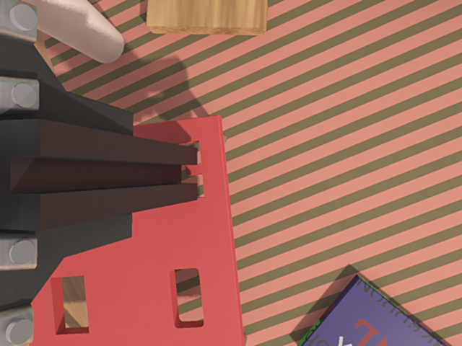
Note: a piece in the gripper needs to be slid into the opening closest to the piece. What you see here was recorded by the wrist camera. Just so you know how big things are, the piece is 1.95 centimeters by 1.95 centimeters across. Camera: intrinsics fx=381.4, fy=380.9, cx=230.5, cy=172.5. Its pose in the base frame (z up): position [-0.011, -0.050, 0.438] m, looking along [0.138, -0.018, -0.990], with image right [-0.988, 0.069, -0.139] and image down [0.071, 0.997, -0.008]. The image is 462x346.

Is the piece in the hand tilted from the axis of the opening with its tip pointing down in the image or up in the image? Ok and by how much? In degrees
1° up
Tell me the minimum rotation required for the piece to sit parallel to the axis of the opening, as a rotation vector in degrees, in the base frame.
[0, -7, 0]
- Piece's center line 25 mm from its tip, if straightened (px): [150, 173]
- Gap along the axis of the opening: 3.6 mm
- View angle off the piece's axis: 24°
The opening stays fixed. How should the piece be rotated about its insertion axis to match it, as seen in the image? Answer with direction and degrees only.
counterclockwise 6 degrees
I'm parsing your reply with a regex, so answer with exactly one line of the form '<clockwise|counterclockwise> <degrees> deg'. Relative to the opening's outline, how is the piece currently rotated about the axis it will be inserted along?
clockwise 6 deg
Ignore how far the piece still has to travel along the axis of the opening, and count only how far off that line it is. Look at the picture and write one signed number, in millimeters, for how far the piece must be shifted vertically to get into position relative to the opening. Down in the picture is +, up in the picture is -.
-0.8 mm
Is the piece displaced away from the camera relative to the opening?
No
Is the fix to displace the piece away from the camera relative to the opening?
Yes
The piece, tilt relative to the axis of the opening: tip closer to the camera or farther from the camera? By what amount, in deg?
7° closer
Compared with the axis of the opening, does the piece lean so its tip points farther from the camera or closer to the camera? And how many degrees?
7° closer
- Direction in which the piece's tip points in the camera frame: [0.26, 0.00, 0.97]
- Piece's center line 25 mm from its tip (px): [141, 173]
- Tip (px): [173, 173]
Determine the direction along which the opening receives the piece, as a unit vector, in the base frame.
[0.00, 0.00, -1.00]
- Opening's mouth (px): [173, 171]
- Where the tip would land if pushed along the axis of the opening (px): [175, 173]
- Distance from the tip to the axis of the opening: 1.1 mm
